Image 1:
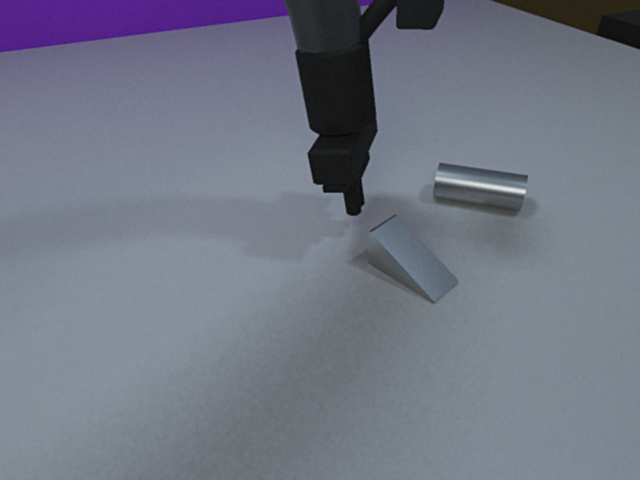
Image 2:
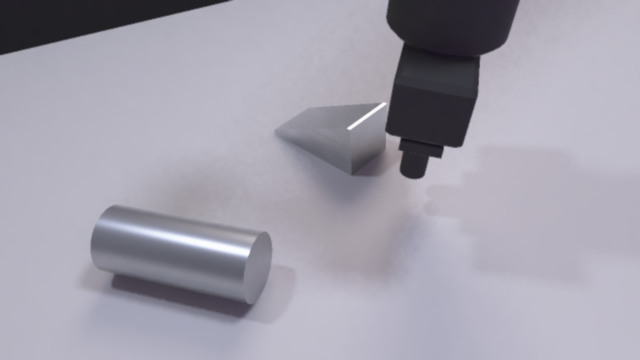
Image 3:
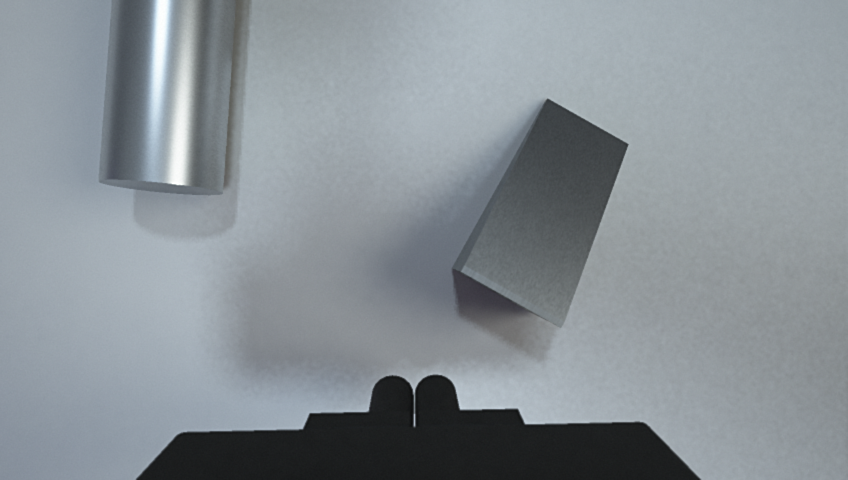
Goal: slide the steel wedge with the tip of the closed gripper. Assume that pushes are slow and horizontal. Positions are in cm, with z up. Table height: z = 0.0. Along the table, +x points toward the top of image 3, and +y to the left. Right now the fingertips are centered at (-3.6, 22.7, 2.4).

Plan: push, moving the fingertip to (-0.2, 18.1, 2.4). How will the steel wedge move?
It slides, and turns counterclockwise by about 30° (seen from above).
